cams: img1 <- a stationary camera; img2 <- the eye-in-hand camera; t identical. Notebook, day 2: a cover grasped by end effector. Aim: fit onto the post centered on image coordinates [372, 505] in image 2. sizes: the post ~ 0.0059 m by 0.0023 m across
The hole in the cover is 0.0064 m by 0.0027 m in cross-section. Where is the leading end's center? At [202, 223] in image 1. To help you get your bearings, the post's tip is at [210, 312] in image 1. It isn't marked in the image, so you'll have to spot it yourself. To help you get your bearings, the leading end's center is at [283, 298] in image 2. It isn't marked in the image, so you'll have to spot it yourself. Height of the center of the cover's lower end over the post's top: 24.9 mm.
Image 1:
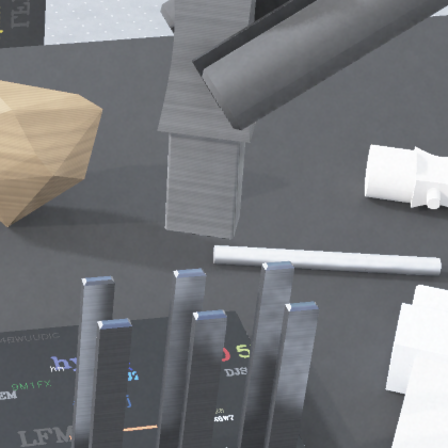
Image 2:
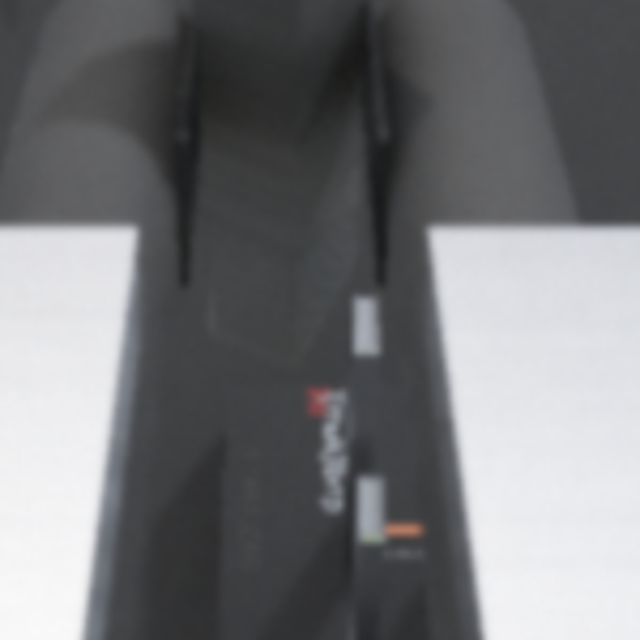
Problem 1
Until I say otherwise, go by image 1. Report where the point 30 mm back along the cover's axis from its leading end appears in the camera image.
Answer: [212, 63]
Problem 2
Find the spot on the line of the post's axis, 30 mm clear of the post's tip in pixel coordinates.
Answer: [227, 171]
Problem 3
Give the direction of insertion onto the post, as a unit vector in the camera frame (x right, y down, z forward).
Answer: [-0.06, 0.87, 0.49]
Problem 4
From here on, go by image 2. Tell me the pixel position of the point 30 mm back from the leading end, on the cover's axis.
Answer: [283, 71]
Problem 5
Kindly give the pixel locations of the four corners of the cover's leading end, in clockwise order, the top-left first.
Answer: [271, 225], [357, 261], [295, 374], [207, 335]
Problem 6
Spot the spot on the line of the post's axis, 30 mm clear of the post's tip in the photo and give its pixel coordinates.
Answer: [383, 337]
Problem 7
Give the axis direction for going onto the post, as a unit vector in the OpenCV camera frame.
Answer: [0.00, 0.68, 0.73]
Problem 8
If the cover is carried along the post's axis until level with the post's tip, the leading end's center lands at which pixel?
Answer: [283, 438]
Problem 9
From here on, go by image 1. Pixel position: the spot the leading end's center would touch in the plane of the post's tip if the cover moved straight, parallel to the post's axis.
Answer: [189, 341]
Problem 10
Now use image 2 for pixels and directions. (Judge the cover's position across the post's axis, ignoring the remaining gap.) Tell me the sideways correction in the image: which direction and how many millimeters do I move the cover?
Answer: Right, 8.1 mm
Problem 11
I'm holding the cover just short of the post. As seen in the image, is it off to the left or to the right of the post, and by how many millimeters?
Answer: To the left, 8.1 mm
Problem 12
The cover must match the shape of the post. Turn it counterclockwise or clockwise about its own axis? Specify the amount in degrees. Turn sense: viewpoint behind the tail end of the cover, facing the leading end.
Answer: counterclockwise, 26 degrees
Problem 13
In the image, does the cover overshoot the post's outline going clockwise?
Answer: Yes.
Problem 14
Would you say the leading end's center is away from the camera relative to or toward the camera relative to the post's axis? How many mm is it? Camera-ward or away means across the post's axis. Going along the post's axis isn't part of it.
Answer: away, 5.9 mm
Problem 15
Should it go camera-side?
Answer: Yes.
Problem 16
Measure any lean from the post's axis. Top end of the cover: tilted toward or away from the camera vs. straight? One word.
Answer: away
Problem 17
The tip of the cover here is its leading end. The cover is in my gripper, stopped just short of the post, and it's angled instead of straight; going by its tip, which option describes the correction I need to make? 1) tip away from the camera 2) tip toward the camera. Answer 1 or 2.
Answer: 1
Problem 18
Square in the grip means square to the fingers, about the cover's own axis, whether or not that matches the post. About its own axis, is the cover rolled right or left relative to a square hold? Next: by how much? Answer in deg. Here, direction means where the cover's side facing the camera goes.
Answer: left, 26 degrees
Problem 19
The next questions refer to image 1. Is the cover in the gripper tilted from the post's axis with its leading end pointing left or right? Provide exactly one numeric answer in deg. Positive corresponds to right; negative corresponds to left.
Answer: 2
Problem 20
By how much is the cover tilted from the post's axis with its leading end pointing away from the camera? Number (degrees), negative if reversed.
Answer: 1
